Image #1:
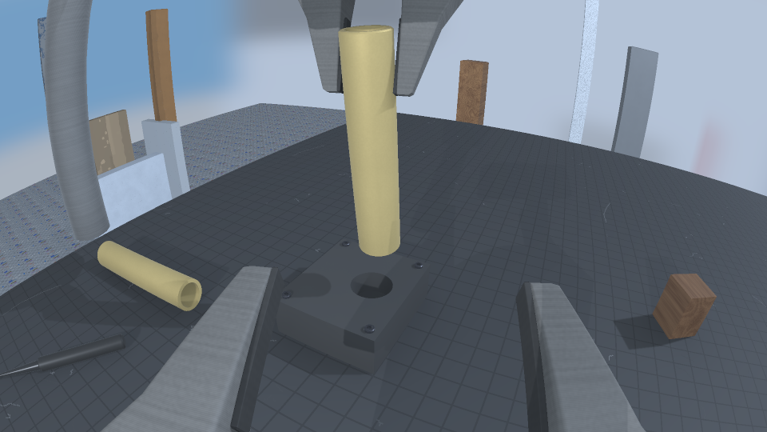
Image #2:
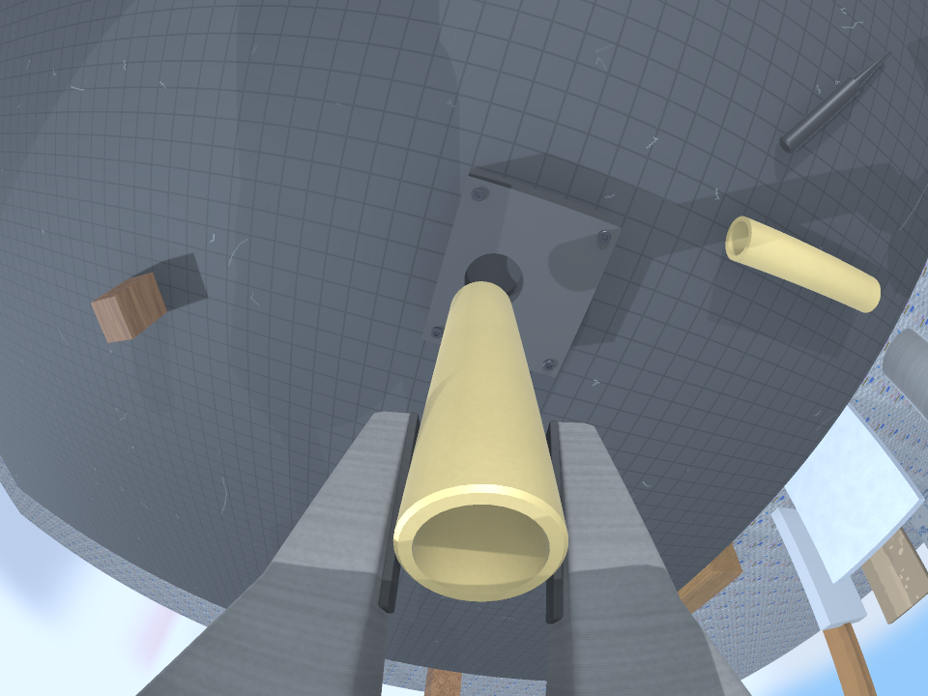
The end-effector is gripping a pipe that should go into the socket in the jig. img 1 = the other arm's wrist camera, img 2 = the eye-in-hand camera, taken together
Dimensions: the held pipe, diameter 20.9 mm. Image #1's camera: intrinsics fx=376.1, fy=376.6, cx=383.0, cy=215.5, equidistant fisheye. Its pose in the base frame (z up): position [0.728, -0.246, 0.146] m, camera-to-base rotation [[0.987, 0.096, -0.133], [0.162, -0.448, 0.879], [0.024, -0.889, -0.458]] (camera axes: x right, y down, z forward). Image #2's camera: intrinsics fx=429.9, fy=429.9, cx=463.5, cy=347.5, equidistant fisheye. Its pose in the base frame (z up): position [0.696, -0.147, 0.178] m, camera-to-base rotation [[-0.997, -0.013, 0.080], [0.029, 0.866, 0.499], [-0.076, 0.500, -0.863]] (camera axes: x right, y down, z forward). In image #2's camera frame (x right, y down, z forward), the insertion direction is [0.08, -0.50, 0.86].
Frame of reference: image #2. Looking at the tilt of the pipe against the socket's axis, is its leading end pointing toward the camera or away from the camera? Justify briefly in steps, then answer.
Leading end at [481, 311]
50 mm back along its center line: [481, 372]
If it were straight, that would be at [472, 403]
The difference has a component of 29.7 px toward the camera
At about 3.55 px/mm, that's 29.7 / 3.55 = 8.4 mm
Its tail end leans asin(8.4 / 50) = 10° that way, so its leading end points away from the camera
Final answer: Away

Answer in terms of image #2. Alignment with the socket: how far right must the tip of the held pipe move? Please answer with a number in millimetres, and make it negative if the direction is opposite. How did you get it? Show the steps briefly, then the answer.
Leading end at [481, 311], socket at [493, 281]
Gap along the axis ≈ 27.3 mm
Pushed straight in, it lands at [484, 282]
Its miss has a component of 9.7 px left
Scale that way ≈ 2.56 px/mm
Offset = 9.7 / 2.56 = 3.8 mm
Final answer: 3.8

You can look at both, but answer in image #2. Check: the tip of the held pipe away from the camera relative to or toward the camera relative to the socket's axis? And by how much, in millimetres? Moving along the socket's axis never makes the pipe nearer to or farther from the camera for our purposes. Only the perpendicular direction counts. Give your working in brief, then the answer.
Image #2: leading end at [481, 311], socket at [493, 281]
Image #1: leading end at [379, 242], socket at [371, 284]
Let g be the gap along the axis, d the offset away from image #2's camera, and s the offset to the right in image #2
s ≈ -3.8 mm
In image #2 it looks 10.3 mm out along the axis: 0.36 g + 0.93 d + 0.03 s = 10.3
In image #1 it looks 21.3 mm out along the axis: 0.79 g + 0.59 d + 0.15 s = 21.3
Solving: g = 27.2 mm, d = 0.7 mm
Final answer: 0.7 mm away

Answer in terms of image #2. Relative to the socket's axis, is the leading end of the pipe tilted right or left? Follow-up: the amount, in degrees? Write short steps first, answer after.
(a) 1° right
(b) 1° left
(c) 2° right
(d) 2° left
Leading end at [481, 311]
50 mm back along its center line: [481, 372]
If it were straight, that would be at [472, 403]
The difference has a component of 7.0 px right
At about 4.36 px/mm, that's 7.0 / 4.36 = 1.6 mm
Its tail end leans asin(1.6 / 50) = 2° that way, so its leading end points left
Final answer: d
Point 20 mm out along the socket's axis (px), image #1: [371, 254]
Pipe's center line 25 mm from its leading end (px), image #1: [376, 201]
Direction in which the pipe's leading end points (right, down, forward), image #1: [0.04, 0.81, 0.59]
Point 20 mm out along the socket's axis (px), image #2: [493, 302]
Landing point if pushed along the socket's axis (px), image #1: [378, 285]

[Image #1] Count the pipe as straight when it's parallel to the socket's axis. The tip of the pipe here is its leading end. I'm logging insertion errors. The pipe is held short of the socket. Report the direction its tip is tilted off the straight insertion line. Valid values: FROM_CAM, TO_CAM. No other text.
FROM_CAM

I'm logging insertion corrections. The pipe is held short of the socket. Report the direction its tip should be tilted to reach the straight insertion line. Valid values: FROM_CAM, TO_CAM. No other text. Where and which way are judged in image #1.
TO_CAM
